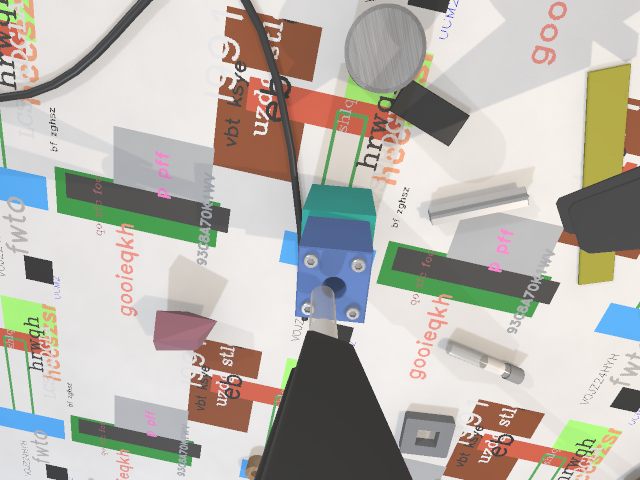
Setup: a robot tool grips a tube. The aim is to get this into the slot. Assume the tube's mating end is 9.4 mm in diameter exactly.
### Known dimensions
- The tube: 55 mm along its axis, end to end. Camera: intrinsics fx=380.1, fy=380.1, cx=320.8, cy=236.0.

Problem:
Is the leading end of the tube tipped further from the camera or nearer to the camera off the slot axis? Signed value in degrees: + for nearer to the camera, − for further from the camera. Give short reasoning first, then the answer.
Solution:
Leading end at (322, 295)
20 mm back along its center line: (322, 320)
If it were straight, that would be at (318, 324)
The difference has a component of 4.6 px nearer to the camera
At about 2.41 px/mm, that's 4.6 / 2.41 = 1.9 mm
Its tail end leans asin(1.9 / 20) = 5° that way, so its leading end points further from the camera
Answer: -5
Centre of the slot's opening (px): (333, 287)
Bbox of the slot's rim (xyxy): [322, 277, 345, 298]
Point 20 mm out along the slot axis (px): (331, 315)
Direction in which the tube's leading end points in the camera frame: [0.00, -0.29, 0.96]
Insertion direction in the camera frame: [0.07, -0.37, 0.92]
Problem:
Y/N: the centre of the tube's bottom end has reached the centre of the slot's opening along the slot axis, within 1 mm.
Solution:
No
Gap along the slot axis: 6.3 mm
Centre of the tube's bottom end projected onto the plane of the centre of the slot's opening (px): (323, 287)
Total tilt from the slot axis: 7 degrees
